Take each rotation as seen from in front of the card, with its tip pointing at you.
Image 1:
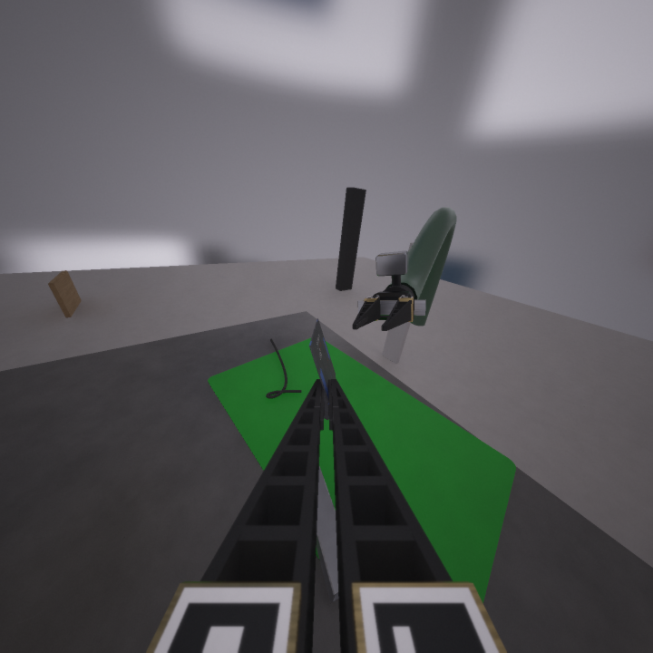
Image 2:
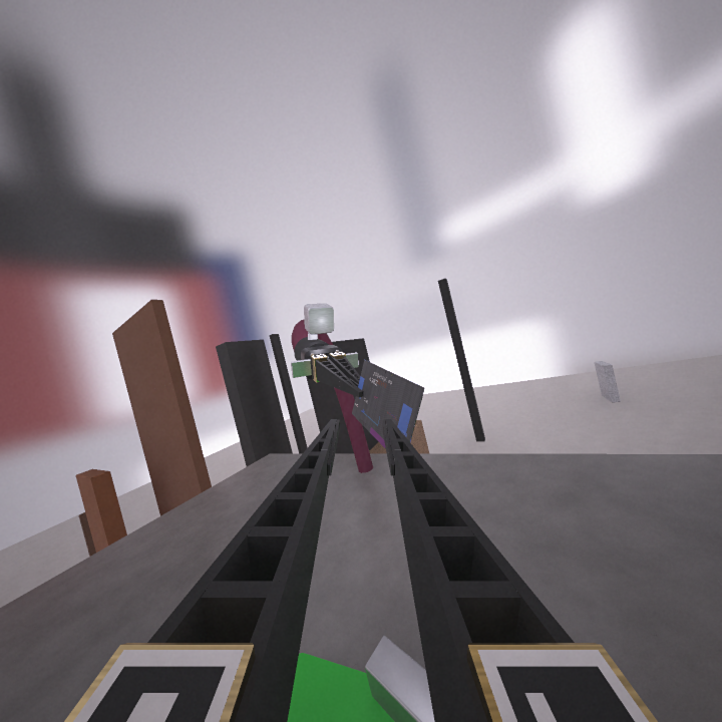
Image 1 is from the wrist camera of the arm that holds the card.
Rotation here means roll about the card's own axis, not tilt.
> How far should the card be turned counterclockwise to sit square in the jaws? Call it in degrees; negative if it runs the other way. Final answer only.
17

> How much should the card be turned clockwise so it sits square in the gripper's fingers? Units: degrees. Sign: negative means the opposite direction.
-17

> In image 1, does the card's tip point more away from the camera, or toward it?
away
